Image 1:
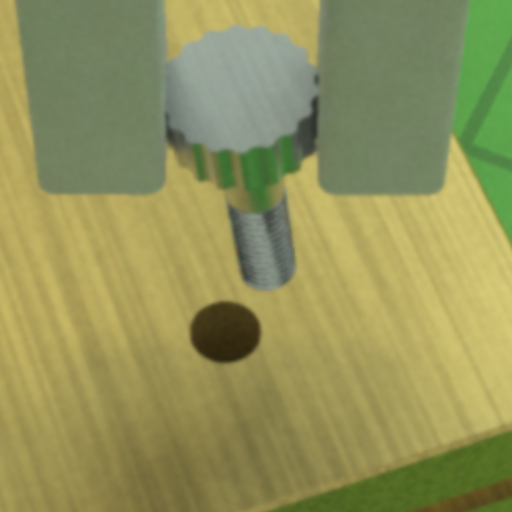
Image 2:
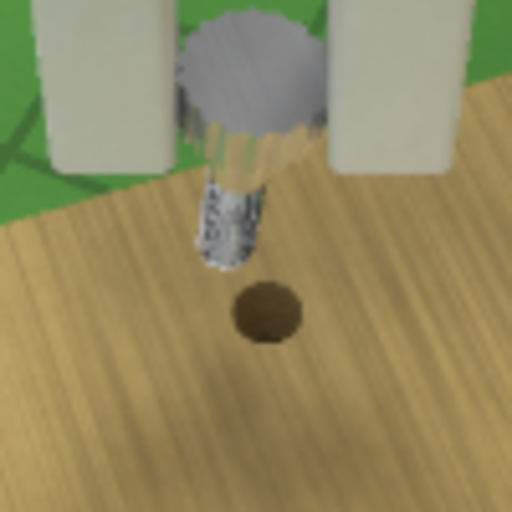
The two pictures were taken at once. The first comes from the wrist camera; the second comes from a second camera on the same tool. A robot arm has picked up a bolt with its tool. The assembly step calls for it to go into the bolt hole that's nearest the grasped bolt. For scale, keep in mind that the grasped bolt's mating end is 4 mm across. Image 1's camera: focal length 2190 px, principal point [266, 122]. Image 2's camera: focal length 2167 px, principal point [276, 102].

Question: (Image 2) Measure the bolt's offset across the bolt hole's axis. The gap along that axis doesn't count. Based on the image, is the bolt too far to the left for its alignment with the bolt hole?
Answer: Yes
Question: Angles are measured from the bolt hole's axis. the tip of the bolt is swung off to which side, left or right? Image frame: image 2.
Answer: left
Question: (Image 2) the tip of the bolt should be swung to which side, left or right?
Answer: right
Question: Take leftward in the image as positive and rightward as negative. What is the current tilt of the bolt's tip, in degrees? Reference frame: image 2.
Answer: 6°
